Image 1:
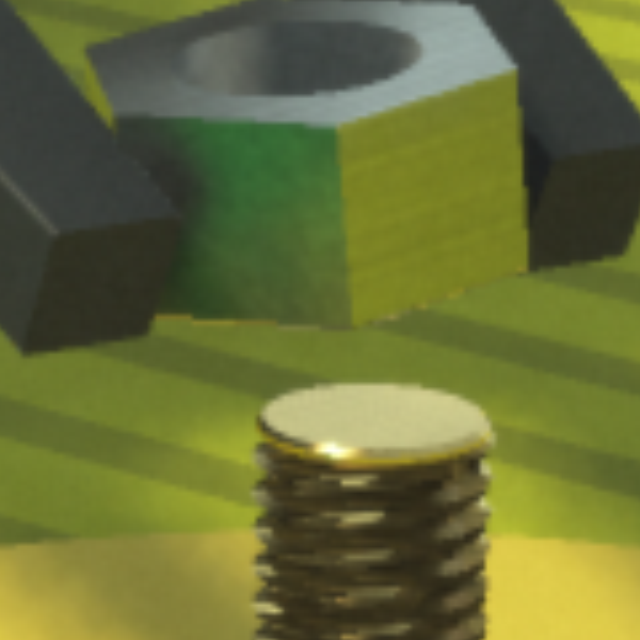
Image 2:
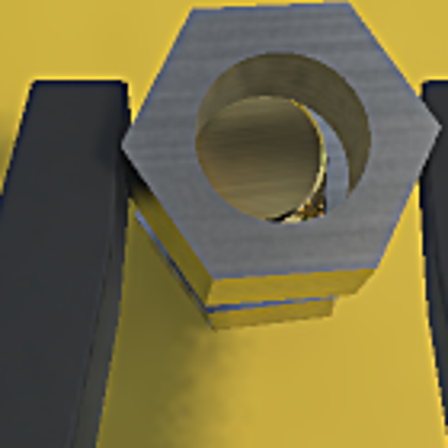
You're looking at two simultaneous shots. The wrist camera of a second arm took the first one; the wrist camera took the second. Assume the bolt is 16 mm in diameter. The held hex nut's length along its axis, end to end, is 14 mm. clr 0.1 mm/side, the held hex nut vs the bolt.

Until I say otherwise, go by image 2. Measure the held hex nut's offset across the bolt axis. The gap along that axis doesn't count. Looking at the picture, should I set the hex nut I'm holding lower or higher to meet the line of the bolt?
higher
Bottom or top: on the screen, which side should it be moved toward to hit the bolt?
top
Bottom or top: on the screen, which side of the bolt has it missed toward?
bottom
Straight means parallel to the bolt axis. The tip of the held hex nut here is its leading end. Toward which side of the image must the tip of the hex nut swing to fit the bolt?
Right
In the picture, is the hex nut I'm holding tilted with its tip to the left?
Yes
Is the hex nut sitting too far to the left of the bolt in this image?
No
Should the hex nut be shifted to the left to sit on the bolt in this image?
Yes
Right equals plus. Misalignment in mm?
1.7 mm
